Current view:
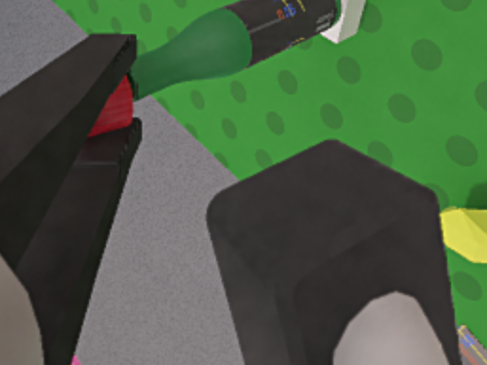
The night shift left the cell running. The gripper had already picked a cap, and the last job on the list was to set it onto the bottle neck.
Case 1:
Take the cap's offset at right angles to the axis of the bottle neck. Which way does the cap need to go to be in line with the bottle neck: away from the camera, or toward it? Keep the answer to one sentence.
It needs to go away from the camera.
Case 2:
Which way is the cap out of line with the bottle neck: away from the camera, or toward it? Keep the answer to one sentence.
It is out of line toward the camera.
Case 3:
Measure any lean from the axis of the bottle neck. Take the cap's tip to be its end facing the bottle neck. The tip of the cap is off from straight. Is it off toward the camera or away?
toward
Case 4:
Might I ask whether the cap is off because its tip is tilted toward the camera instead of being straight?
Yes
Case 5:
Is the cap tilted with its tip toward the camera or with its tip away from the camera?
It's tilted 6° with its tip toward the camera.
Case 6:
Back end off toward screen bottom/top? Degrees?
Toward screen top, 9°
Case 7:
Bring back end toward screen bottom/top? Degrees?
Toward screen bottom, 9°
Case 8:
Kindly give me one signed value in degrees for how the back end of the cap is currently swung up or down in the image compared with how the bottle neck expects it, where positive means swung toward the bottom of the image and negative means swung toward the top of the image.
-9°
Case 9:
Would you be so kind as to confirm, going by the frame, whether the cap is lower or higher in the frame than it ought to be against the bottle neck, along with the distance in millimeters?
Lower, 2.7 mm
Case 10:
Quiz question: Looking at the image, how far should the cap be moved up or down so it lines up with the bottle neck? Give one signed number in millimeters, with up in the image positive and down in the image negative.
+2.7 mm
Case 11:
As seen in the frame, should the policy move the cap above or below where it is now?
Above
